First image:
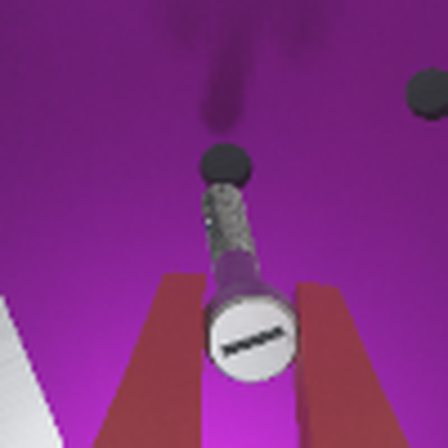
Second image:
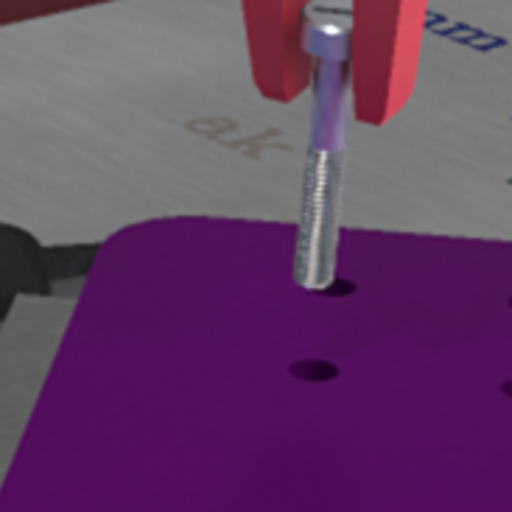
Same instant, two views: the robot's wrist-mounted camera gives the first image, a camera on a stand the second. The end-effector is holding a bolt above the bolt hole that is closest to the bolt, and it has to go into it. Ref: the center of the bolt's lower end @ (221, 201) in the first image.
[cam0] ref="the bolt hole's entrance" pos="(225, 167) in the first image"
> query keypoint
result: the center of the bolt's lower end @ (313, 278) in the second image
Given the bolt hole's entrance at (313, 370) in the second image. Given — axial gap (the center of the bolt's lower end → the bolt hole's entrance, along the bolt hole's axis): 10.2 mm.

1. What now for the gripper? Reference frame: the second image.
Swing the bolt's tail end 8° away from the camera, pivoting on its tip. Shift the bolt 1 mm right. Then guide it straight in.
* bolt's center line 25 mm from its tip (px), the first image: (247, 319)
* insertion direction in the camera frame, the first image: [0.11, -0.18, 0.98]
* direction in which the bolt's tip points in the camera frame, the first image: [0.02, -0.28, 0.96]
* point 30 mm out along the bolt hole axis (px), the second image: (333, 86)
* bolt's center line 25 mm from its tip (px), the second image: (336, 49)
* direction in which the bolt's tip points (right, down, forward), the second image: [-0.04, 0.76, 0.65]
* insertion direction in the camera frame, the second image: [-0.02, 0.84, 0.55]
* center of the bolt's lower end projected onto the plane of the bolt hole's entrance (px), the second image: (306, 371)
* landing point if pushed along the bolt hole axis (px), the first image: (220, 173)
